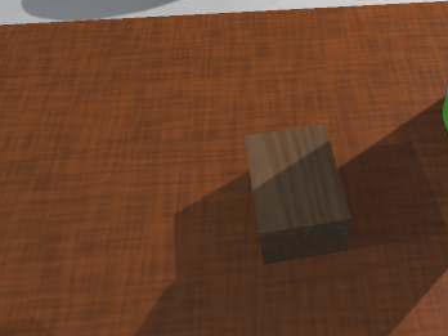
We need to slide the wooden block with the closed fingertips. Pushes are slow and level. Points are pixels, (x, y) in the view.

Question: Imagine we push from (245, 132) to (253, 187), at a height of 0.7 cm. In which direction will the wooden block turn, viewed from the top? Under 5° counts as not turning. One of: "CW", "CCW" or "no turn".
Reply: CCW

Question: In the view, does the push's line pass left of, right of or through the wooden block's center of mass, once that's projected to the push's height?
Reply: Left of it

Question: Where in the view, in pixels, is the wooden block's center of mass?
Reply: (295, 192)
